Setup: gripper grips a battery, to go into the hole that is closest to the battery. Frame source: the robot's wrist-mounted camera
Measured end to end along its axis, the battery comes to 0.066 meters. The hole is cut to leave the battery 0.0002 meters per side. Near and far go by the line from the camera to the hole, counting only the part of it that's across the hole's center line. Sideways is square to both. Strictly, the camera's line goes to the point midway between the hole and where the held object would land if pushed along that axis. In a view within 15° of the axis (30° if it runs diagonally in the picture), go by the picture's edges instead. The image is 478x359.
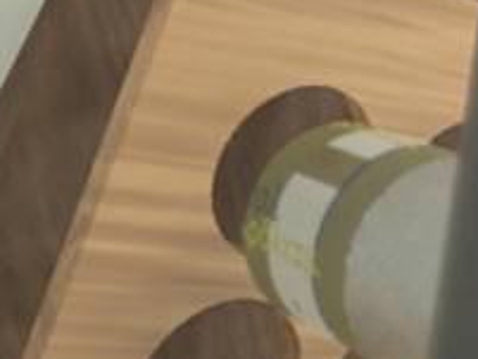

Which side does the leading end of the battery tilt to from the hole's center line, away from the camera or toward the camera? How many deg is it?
Away, 9°
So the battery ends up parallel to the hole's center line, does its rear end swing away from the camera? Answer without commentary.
Yes
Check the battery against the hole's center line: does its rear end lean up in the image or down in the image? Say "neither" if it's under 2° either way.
Up
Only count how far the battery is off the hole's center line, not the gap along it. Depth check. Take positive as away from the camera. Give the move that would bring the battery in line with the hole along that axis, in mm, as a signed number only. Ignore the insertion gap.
+3.7
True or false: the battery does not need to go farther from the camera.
False
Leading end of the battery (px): (333, 219)
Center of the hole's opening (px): (296, 173)
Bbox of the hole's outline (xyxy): [211, 85, 374, 260]
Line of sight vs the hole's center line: 38°
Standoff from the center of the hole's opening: 13.4 mm
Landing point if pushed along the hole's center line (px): (264, 168)
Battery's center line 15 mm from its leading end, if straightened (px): (424, 286)
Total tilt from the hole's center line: 11°
